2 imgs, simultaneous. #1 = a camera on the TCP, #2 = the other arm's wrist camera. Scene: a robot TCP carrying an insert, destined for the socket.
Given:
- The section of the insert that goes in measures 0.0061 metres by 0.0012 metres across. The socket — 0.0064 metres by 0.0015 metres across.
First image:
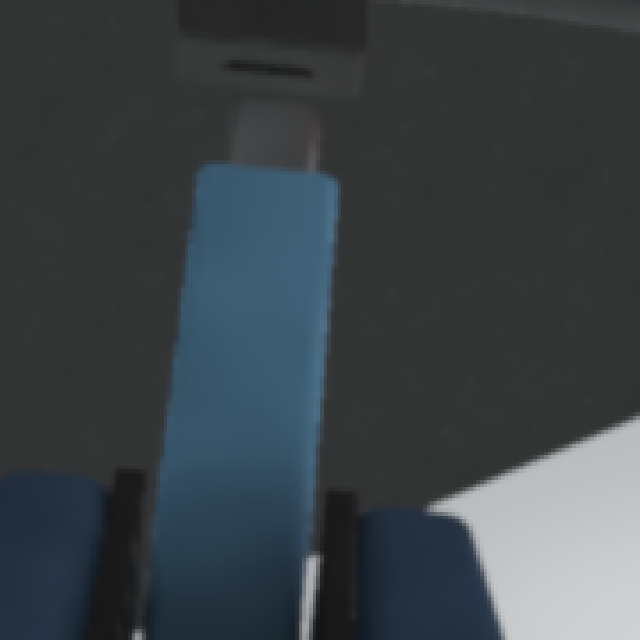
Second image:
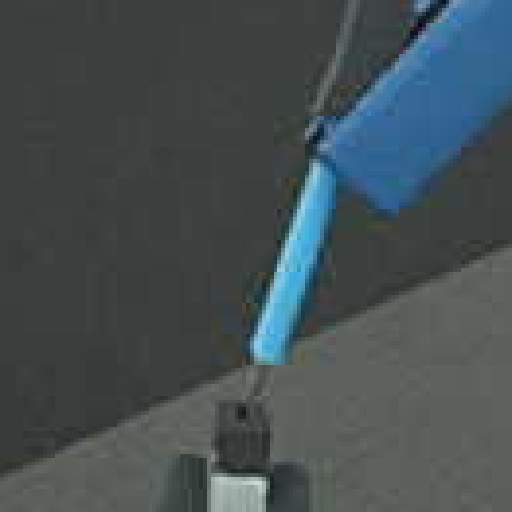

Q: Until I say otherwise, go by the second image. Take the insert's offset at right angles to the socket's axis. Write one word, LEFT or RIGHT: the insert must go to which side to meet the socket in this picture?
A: LEFT

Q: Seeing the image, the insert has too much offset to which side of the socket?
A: The right

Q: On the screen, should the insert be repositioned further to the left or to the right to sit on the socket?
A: It should be repositioned further to the left.

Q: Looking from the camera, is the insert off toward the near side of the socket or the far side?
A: Near side

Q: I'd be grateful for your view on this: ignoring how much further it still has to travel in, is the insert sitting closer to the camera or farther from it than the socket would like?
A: closer

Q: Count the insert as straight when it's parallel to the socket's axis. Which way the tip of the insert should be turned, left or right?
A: It should be turned to the right.

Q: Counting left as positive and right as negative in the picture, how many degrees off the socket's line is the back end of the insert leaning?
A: -13°
